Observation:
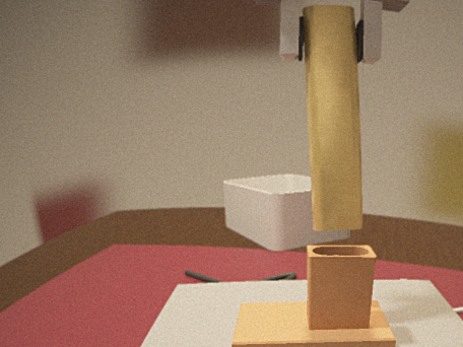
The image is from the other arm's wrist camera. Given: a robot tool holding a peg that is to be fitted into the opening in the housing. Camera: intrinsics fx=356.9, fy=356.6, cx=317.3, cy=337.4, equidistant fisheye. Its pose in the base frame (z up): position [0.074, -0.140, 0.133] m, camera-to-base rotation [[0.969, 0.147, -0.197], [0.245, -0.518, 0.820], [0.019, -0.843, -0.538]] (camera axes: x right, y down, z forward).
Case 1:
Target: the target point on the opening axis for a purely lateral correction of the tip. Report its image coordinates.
(341, 237)
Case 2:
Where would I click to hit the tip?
(338, 228)
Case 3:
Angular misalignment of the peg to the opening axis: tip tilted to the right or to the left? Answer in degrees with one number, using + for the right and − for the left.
+4
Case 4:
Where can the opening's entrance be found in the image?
(340, 250)
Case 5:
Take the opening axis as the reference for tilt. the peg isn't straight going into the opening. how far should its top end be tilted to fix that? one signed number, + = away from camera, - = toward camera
-4°
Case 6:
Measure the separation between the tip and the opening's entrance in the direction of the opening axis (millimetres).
5.8
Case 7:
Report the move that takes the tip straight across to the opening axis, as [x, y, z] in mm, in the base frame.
[4.0, -13.7, 0.0]
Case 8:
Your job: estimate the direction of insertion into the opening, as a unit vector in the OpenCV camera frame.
[-0.02, 0.84, 0.54]
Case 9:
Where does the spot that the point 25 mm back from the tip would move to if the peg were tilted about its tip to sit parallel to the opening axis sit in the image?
(340, 171)
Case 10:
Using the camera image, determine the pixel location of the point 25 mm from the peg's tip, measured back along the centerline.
(336, 171)
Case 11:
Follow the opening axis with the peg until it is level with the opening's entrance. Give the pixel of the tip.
(337, 240)
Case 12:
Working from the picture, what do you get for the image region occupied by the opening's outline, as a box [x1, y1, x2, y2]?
[312, 246, 368, 255]
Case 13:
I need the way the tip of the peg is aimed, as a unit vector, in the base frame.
[0.08, -0.05, -1.00]
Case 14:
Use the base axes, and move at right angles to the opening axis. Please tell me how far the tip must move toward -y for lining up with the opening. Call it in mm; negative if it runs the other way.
+13.7
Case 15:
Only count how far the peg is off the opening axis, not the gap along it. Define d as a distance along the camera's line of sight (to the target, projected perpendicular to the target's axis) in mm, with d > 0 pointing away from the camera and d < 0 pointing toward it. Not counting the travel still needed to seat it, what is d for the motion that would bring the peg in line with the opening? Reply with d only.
-14.2
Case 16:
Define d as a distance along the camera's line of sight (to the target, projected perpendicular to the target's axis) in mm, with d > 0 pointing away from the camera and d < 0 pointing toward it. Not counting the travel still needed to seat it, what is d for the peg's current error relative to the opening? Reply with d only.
14.2
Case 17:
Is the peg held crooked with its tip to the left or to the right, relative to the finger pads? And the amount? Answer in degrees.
3° right
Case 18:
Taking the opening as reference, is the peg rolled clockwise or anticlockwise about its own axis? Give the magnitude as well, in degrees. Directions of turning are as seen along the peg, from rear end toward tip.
1° clockwise
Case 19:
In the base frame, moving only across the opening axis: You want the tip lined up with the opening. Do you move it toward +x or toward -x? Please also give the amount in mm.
4.0 mm +x
